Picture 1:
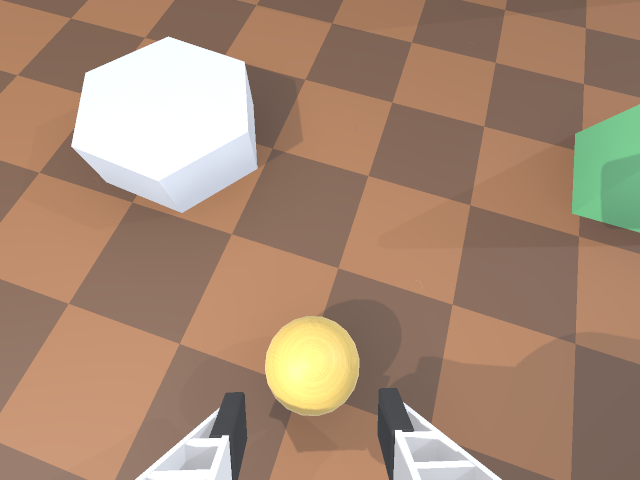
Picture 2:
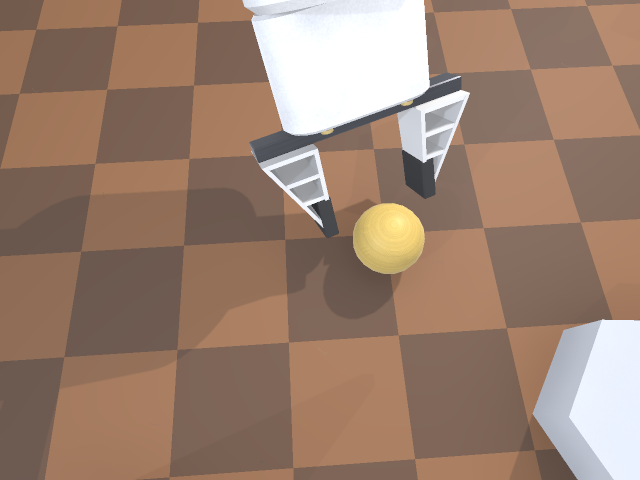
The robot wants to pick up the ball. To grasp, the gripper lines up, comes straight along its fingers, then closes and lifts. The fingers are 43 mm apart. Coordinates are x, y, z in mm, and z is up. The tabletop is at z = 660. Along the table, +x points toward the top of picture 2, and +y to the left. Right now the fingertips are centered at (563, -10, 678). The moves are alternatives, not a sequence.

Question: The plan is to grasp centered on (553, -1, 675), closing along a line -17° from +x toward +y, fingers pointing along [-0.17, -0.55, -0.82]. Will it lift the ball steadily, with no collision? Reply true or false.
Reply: false

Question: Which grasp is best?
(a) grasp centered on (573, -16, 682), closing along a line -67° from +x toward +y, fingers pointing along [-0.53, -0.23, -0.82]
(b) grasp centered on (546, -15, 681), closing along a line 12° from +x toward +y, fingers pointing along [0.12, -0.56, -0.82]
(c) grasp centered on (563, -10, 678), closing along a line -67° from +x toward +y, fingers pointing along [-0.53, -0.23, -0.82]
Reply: (b)

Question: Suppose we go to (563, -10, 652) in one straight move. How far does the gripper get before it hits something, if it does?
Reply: About 15 mm
